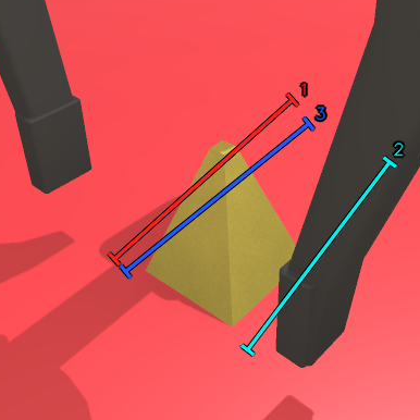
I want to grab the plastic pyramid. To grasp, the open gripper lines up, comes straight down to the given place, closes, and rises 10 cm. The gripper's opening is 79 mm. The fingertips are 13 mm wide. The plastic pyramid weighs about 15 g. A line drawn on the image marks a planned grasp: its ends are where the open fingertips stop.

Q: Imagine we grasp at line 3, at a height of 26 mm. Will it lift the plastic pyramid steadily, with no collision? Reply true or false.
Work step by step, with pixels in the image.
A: Open fingertips: [125, 271] and [308, 123]
Way in: clear.
The fingers overlap it by 14 mm from their tips.
Width at the pads: 13 mm
Once gripped, the pads press on it about 20° from head-on.
Weight: about 15 g
Center of mass: [224, 234], 0 mm horizontally from the middle of where it's gripped
The pads can hold that.
Answer: true
